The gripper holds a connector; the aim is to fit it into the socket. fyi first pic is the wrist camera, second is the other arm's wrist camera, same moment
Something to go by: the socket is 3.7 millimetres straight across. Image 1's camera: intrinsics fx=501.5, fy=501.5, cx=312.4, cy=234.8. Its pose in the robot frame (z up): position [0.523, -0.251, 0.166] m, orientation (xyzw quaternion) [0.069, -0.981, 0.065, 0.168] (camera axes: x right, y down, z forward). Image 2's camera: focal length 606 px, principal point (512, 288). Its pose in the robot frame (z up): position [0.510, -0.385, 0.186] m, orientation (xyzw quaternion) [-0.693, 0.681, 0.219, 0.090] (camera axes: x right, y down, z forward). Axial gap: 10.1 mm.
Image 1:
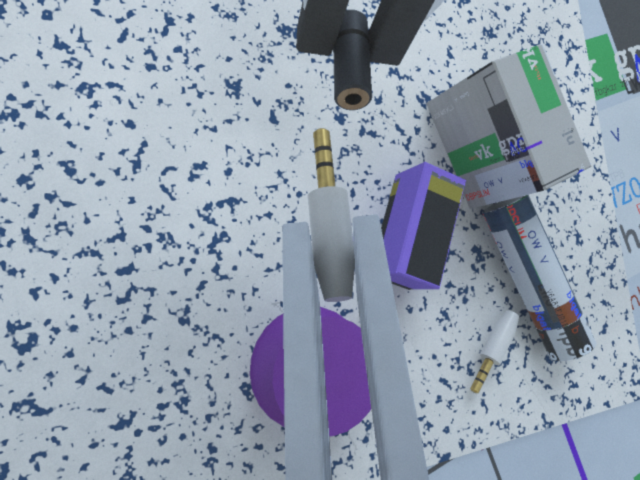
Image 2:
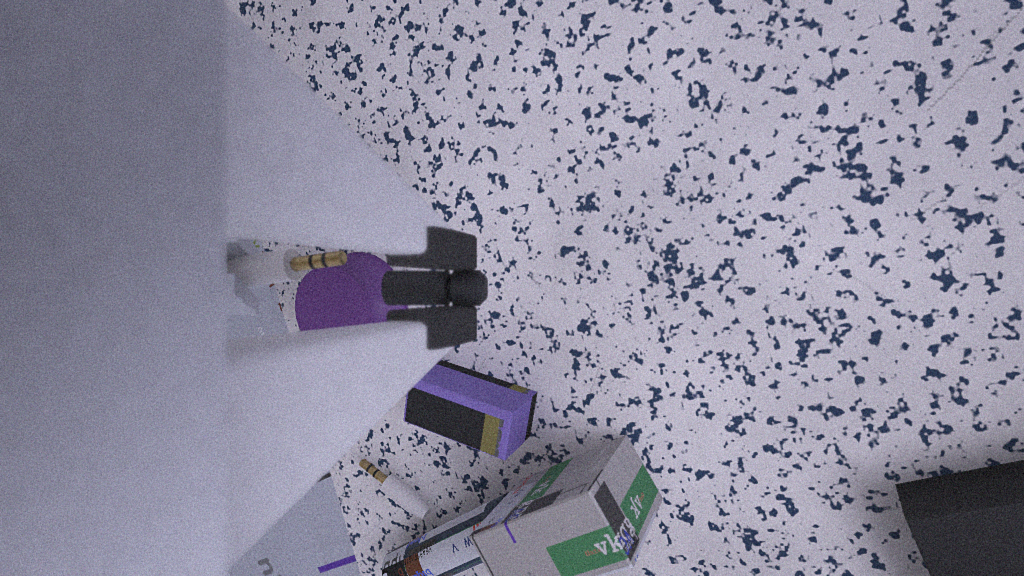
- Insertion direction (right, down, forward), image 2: [0.99, 0.00, -0.13]
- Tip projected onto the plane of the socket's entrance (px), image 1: (321, 92)
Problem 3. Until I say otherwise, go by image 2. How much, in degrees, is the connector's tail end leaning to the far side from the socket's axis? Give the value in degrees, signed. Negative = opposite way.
7
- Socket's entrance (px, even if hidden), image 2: (386, 287)
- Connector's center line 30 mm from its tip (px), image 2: (237, 272)
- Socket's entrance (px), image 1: (353, 99)
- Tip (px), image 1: (321, 131)
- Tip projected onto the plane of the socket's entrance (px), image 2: (385, 257)
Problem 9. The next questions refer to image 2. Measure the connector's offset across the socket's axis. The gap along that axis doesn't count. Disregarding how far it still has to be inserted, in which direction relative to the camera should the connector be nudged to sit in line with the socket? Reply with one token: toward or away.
away
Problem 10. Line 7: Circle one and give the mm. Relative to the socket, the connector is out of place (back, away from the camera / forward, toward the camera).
Forward, toward the camera, 1 mm
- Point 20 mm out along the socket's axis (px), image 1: (356, 177)
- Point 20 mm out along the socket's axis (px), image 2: (306, 287)
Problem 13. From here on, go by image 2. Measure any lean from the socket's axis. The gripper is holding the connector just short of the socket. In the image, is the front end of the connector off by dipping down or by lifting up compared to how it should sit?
up
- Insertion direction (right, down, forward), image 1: [0.00, -0.90, 0.43]
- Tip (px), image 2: (344, 257)
